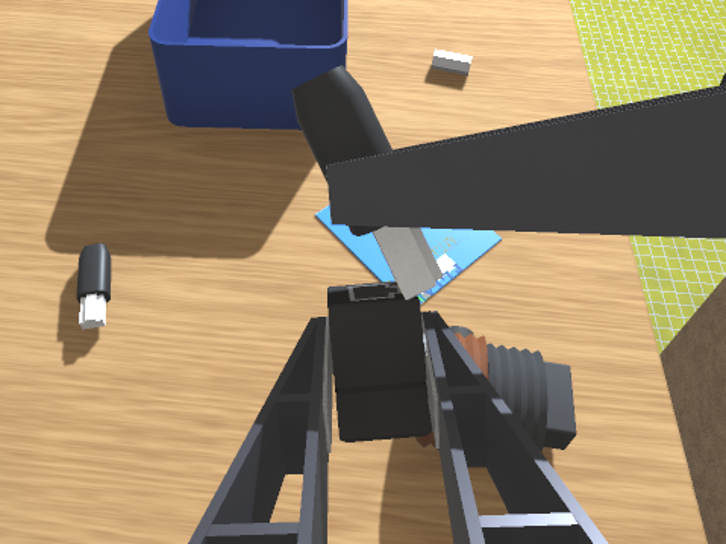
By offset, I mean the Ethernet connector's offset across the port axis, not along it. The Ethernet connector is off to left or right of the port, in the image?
Right
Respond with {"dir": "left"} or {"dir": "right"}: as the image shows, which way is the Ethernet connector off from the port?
{"dir": "right"}
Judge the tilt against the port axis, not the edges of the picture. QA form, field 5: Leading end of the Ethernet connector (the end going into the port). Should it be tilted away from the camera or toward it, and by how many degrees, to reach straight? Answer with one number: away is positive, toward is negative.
-4°
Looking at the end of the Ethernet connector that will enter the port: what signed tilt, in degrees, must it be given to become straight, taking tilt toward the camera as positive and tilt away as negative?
4°
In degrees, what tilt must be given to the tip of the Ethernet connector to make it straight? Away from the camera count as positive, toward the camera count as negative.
-4°
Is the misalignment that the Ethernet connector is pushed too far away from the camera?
No
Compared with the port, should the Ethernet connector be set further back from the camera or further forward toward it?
Further back
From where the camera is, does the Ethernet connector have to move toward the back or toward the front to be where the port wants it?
back
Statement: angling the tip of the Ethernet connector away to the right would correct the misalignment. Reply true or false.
false
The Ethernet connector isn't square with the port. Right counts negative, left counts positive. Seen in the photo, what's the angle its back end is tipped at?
20°
